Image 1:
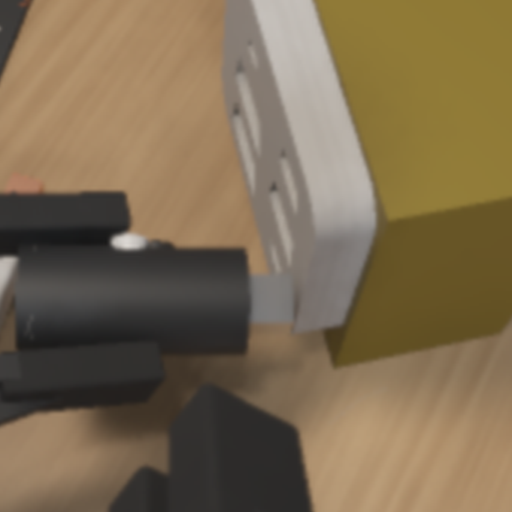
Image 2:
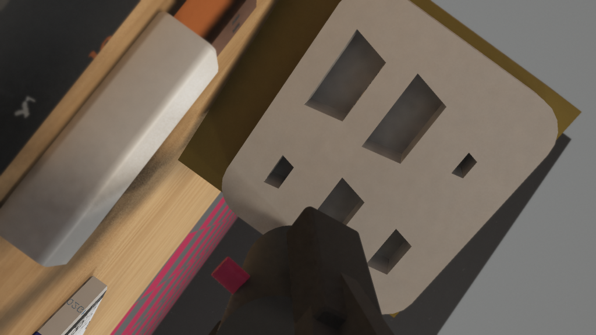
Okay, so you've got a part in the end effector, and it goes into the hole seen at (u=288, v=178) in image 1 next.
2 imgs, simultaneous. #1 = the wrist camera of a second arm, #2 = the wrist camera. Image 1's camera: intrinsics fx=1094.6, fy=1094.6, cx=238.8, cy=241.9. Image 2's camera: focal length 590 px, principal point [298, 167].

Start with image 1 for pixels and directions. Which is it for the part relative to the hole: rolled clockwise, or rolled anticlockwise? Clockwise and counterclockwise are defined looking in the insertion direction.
clockwise
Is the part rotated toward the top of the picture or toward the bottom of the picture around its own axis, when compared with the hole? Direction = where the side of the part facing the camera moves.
down
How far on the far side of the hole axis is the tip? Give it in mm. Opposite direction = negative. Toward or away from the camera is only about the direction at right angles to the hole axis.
+12.9
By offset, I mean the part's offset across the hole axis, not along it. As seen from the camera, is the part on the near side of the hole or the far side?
far
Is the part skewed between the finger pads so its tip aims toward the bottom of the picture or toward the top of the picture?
down
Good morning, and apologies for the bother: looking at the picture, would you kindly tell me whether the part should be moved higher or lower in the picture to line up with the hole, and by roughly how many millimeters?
Higher, by 24.5 mm
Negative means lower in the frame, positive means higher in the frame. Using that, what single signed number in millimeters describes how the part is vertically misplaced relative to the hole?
-24.5 mm
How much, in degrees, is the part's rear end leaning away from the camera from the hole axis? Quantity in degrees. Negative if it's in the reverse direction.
+1
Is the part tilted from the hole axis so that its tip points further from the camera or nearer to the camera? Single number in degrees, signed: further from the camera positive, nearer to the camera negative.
-1
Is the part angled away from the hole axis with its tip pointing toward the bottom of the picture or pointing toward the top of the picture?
down
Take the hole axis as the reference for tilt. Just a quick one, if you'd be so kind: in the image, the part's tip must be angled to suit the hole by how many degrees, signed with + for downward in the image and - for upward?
-12°
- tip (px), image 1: [291, 301]
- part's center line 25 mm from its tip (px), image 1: [171, 300]
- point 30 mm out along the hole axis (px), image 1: [138, 206]
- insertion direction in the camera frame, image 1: [0.97, -0.19, 0.14]
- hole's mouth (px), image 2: [389, 253]
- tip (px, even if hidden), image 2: [286, 253]
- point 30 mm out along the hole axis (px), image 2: [382, 311]
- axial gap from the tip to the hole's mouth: 1.8 mm
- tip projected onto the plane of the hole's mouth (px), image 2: [287, 250]
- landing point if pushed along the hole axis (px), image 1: [299, 299]
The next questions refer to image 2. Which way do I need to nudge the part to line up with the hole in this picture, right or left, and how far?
Right, 26.2 mm
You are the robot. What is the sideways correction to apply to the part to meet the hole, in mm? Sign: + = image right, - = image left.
+26.2 mm
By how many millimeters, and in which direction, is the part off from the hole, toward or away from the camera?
9.0 mm away from the camera
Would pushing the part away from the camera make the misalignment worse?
Yes
